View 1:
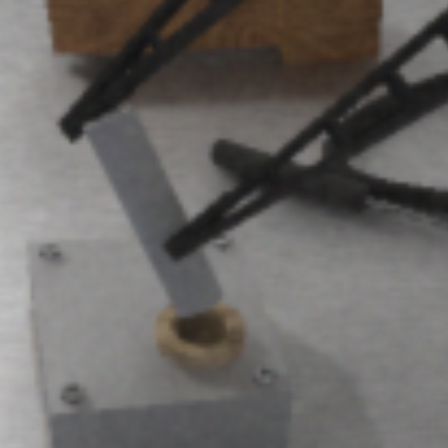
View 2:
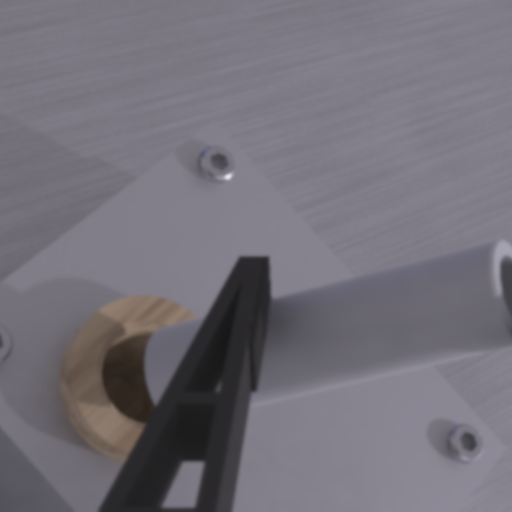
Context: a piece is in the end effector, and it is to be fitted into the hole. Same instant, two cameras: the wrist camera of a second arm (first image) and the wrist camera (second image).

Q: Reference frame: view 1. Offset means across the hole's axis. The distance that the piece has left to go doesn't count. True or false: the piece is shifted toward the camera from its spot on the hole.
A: False
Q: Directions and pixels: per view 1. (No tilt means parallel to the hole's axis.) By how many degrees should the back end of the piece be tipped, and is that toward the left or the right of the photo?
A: 27°, toward the right.
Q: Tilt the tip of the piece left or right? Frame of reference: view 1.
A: Left
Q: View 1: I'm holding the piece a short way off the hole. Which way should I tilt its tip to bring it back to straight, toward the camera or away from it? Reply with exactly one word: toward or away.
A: away
